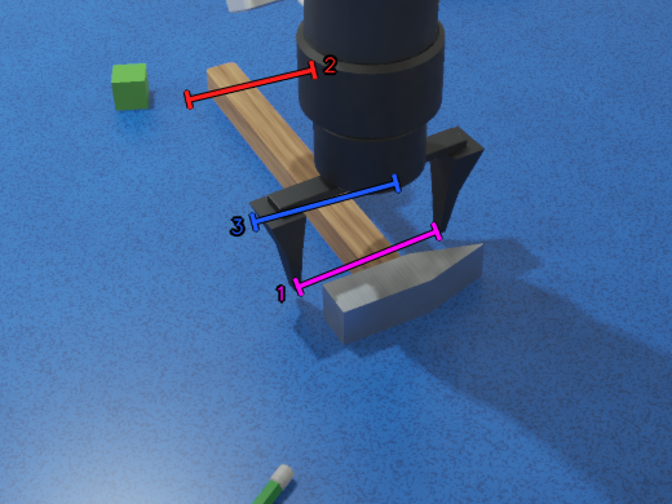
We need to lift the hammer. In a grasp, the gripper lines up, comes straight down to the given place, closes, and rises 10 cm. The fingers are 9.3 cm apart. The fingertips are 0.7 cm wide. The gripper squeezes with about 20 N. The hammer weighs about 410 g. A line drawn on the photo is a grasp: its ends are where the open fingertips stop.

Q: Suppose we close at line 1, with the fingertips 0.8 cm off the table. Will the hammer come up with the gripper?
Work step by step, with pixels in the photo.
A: Open fingertips: (298, 286) and (436, 231)
Way in: clear.
The fingers overlap it by 1.0 cm from their tips.
Width at the pads: 2.2 cm
Once gripped, the pads press on it head-on.
Weight: about 410 g
Center of mass: (378, 272), 1.7 cm horizontally from the middle of where it's gripped
The pads can hold that.
Answer: Yes
